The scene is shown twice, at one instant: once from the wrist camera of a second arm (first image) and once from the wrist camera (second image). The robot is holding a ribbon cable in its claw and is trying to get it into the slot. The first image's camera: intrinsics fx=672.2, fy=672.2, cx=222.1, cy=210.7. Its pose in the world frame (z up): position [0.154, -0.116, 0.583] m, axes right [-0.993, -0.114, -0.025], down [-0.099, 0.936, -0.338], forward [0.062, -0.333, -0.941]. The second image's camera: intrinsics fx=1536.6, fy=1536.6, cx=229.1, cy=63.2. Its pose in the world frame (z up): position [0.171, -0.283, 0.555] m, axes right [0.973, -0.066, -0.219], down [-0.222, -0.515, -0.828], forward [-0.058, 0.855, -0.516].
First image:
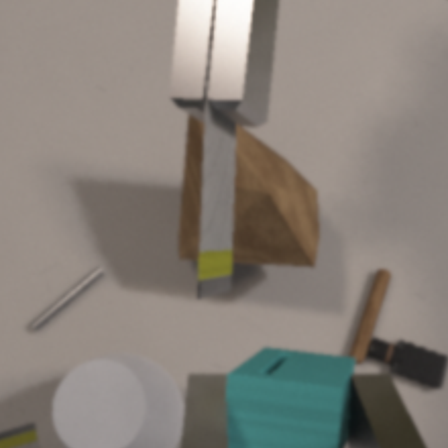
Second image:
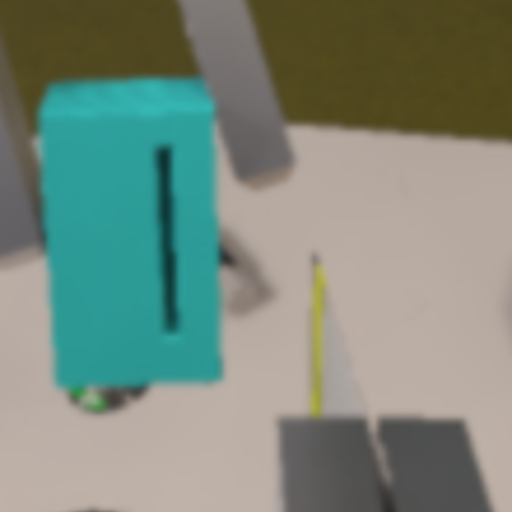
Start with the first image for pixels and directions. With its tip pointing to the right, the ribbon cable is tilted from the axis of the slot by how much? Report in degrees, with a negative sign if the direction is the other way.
2.2
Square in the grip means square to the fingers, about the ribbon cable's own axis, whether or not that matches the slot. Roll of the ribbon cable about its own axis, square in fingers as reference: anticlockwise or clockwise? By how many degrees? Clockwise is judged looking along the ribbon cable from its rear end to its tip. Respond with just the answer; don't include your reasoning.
0.0 degrees
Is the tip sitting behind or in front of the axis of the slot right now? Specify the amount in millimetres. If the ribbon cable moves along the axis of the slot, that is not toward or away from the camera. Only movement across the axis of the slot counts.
Behind, 12.4 mm
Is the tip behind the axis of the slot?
Yes
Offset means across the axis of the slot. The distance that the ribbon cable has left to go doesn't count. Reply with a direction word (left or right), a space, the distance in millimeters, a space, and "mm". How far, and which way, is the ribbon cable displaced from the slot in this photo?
left 14.1 mm
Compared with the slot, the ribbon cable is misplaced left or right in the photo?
Left
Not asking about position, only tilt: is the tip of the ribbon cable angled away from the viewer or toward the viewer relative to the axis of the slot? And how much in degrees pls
Away, 0.6 degrees
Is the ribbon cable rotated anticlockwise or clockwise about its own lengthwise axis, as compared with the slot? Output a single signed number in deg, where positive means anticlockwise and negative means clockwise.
-2.2
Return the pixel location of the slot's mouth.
(276, 362)
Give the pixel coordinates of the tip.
(215, 294)
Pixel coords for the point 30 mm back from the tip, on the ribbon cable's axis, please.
(220, 161)
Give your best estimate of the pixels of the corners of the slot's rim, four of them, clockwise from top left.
(260, 372), (282, 353), (290, 354), (269, 374)
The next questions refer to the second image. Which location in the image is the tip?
(311, 348)
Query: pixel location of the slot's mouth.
(167, 243)
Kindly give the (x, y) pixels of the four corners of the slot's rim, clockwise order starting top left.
(156, 148), (171, 147), (179, 336), (164, 336)
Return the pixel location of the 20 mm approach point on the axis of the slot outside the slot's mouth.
(164, 308)
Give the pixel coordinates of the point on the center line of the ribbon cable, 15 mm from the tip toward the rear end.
(327, 404)
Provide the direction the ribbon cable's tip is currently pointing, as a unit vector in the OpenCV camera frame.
[-0.06, -0.22, 0.97]
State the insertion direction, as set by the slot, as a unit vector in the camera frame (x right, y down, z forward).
[-0.02, -0.24, 0.97]
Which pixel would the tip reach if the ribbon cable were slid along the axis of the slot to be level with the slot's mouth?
(304, 308)
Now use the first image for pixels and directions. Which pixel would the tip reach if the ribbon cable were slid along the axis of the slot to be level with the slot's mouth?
(211, 347)
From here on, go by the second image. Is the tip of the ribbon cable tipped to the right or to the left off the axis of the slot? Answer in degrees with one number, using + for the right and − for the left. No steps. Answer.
-2.1
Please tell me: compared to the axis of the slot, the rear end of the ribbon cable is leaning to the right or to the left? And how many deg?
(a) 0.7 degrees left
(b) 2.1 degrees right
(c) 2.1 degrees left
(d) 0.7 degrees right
b
